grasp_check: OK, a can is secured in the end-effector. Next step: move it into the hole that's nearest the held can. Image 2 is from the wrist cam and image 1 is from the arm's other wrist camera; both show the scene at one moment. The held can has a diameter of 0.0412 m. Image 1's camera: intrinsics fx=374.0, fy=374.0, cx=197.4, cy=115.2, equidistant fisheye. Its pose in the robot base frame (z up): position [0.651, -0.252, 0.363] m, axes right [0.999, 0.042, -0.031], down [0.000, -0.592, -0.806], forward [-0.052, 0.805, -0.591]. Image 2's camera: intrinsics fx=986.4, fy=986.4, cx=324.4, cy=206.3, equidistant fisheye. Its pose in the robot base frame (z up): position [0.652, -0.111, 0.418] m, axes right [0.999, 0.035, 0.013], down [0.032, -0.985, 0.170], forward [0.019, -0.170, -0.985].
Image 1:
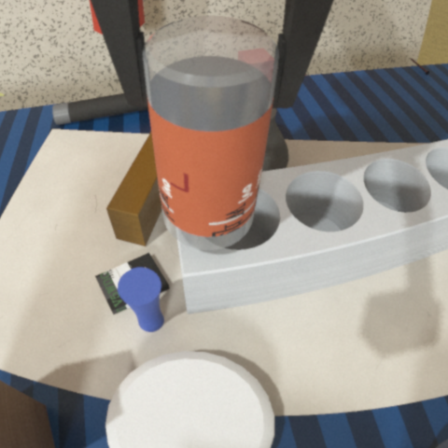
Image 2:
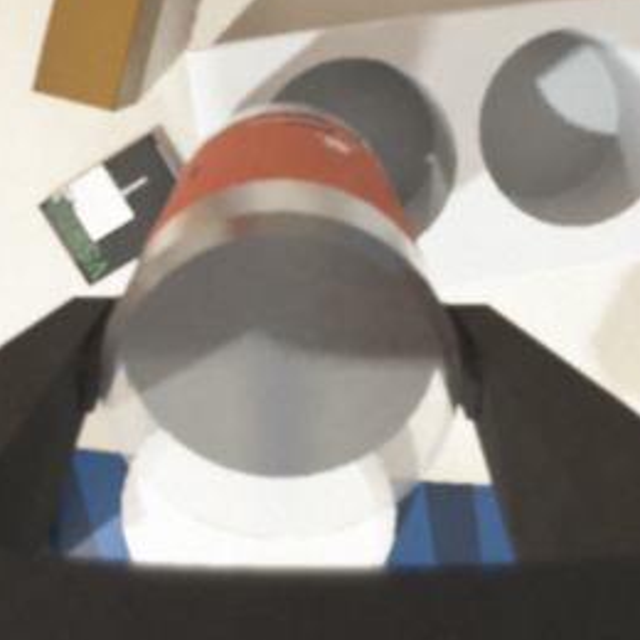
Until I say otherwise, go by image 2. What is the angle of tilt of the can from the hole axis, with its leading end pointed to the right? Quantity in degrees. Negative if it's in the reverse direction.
-1
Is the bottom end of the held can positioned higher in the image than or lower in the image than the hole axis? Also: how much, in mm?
Lower, 7.6 mm
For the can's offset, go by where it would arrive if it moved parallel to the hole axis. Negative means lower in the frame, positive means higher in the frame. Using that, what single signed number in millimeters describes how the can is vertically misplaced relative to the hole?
-7.6 mm
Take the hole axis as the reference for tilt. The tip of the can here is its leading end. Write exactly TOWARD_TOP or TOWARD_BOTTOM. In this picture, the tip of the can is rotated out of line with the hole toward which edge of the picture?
TOWARD_TOP
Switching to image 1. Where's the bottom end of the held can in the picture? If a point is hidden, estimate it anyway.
x=208, y=213
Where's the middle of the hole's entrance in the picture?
x=237, y=214
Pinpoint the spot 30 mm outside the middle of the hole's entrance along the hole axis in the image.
x=240, y=171
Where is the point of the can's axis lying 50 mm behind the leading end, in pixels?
x=209, y=133
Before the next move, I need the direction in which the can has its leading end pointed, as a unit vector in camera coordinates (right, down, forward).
[0.01, 0.76, 0.65]
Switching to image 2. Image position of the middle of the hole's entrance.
x=355, y=160
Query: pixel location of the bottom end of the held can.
x=283, y=206
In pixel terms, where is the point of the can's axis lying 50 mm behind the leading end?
x=281, y=287
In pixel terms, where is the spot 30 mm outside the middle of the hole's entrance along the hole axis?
x=362, y=181
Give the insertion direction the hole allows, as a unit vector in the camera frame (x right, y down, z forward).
[-0.01, -0.17, 0.99]
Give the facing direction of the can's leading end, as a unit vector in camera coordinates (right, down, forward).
[-0.04, -0.24, 0.97]
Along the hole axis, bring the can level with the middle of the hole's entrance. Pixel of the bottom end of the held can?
x=285, y=197
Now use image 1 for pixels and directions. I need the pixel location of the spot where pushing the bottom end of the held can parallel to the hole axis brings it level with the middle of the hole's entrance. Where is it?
x=208, y=227
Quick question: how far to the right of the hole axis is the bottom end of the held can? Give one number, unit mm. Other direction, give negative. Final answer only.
-13.9
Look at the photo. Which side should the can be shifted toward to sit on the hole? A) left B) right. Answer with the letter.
B
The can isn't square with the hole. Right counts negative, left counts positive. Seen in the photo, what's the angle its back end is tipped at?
-2°
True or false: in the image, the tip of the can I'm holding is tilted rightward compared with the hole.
False
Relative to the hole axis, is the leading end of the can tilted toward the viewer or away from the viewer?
Away
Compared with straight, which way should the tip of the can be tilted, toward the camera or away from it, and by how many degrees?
Toward the camera, 4°
